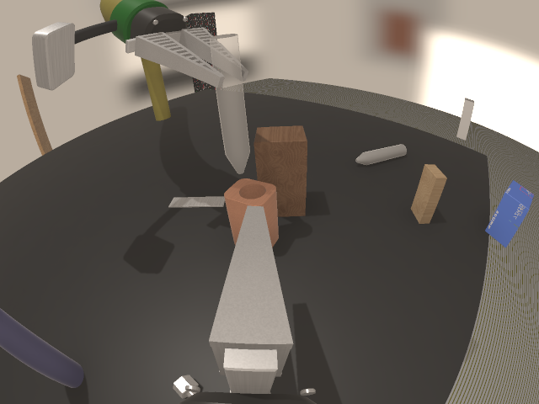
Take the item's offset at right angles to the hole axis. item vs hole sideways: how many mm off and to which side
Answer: 8.6 mm, left
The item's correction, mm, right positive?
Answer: 8.6 mm
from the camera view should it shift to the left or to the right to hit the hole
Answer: to the right
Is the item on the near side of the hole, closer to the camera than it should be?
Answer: No
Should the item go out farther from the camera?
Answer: No
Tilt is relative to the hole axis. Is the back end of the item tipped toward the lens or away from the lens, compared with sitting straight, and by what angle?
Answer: Away from the lens, 4°
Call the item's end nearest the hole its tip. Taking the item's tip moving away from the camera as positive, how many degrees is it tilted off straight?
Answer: -4°
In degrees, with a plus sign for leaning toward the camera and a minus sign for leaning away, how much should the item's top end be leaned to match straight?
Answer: +4°
